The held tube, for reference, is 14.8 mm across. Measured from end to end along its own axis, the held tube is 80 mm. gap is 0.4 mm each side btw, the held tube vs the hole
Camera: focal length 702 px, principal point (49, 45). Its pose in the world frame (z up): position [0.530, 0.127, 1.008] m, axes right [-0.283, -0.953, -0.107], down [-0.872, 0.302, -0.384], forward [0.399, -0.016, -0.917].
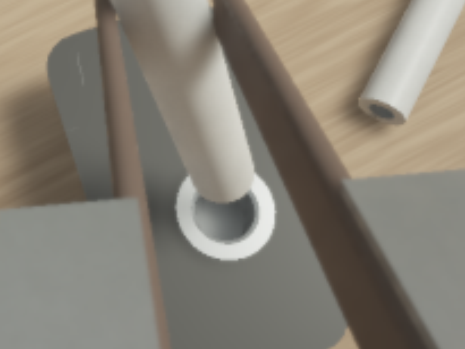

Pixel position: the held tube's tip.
(222, 173)
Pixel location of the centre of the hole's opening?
(225, 209)
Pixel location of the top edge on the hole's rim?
(222, 180)
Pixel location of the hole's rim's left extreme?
(195, 210)
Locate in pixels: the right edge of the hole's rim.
(255, 209)
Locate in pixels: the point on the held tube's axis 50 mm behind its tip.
(180, 57)
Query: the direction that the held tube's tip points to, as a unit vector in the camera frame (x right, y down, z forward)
[0.34, 0.56, 0.75]
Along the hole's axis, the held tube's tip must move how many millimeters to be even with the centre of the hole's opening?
Unclear when looking along the axis: probably 15 to 36 mm. A side view would help.
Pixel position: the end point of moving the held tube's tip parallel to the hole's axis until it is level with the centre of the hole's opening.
(211, 193)
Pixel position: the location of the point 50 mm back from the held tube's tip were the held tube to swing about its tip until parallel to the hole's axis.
(257, 110)
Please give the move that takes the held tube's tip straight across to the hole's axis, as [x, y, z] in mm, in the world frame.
[-5.2, -1.7, 0.0]
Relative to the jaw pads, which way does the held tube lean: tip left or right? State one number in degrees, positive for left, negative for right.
-13
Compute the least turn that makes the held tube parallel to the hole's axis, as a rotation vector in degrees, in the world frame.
[10, -17, 0]
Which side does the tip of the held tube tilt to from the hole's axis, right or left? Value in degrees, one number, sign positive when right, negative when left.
14
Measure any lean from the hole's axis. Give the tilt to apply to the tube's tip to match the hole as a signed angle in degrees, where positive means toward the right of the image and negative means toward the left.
-14°
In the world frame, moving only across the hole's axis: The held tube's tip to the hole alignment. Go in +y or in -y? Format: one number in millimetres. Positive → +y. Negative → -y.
-2
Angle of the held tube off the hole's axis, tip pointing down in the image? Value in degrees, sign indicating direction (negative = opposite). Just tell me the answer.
13
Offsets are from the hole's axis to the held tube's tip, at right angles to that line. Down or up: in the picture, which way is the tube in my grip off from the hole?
up
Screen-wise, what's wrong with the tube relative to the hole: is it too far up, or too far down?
It's too far up on the screen.
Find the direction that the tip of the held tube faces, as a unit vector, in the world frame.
[-0.29, -0.16, -0.94]
